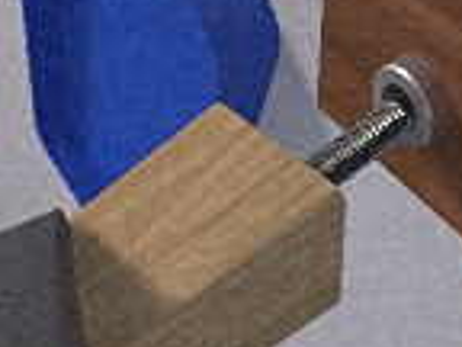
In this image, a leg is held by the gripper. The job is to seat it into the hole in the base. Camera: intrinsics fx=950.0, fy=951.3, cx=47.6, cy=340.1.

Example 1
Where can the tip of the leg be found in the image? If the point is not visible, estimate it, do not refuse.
[396, 118]
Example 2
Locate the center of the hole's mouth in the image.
[399, 108]
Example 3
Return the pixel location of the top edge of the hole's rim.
[387, 85]
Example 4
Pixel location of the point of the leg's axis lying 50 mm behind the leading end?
[120, 321]
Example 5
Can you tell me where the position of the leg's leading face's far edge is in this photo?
[386, 124]
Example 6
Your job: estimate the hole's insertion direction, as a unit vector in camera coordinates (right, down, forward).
[0.87, -0.47, 0.12]
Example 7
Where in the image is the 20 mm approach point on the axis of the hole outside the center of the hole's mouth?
[279, 171]
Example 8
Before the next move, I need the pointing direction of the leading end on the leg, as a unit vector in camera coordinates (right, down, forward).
[0.80, -0.58, 0.17]
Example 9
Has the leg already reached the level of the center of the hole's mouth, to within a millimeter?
yes
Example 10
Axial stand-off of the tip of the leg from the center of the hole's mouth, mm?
0.5 mm
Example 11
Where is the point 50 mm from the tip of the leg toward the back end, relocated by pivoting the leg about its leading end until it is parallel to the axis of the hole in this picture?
[90, 281]
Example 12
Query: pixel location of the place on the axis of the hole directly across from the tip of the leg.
[395, 109]
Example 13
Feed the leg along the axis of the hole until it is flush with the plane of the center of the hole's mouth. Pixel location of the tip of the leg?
[400, 116]
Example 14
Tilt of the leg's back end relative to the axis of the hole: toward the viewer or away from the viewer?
toward
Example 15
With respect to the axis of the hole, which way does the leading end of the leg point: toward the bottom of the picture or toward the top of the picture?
up
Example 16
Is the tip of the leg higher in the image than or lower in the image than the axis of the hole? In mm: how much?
lower, 1.1 mm
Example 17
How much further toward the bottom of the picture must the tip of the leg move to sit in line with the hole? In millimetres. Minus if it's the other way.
-1.1
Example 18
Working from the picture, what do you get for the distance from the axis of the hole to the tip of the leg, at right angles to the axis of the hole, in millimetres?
1.4 mm
